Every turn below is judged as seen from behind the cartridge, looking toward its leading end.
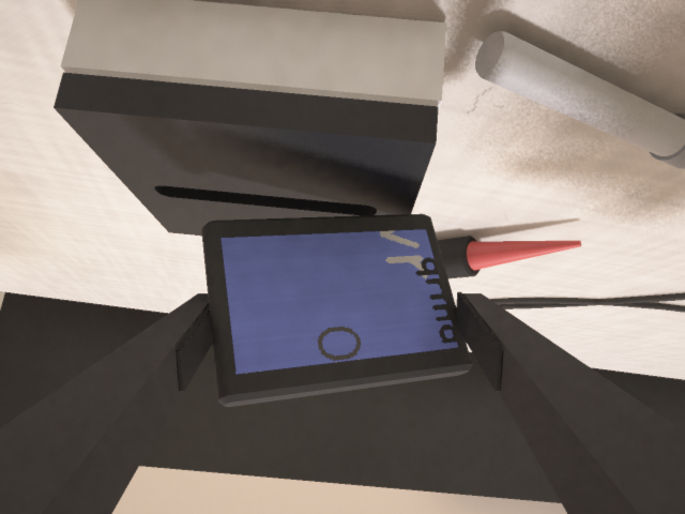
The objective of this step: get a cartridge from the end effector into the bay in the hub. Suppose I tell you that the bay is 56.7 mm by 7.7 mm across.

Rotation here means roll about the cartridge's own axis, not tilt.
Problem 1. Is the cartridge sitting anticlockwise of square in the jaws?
No
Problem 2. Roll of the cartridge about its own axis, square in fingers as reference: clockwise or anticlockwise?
Clockwise
